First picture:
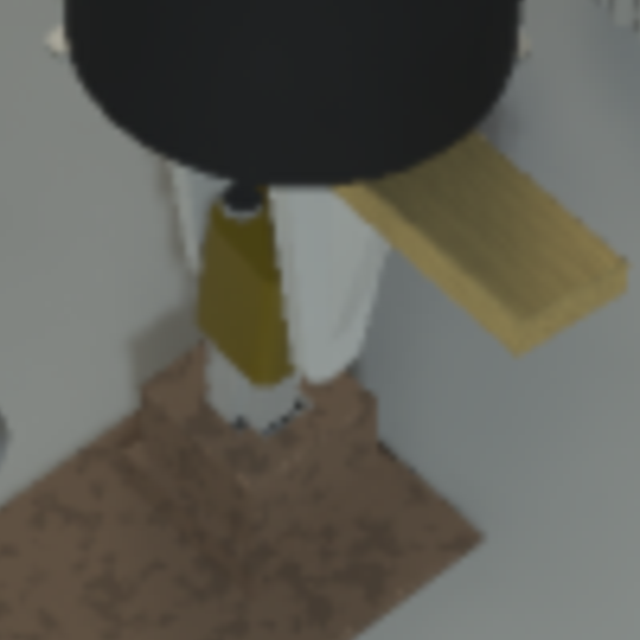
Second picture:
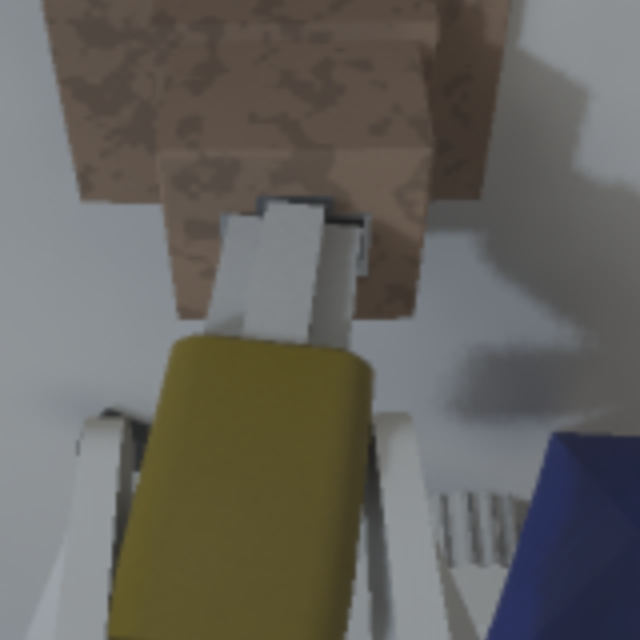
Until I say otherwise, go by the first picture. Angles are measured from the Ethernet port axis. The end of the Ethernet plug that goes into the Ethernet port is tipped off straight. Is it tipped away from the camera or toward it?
away

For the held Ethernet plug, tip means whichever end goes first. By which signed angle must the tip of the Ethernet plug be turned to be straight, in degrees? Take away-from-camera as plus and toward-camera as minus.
-4°

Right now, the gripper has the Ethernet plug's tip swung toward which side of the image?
Left

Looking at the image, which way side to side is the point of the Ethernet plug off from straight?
Left

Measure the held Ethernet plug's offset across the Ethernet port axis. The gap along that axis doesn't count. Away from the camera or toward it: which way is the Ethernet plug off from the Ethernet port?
toward

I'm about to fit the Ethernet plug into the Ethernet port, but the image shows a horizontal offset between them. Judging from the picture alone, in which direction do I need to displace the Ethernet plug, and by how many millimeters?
Right, 1 mm.

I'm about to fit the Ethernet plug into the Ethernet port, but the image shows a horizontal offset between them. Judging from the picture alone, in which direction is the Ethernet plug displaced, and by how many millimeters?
Left, 1 mm.

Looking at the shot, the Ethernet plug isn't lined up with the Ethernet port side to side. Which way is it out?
Left
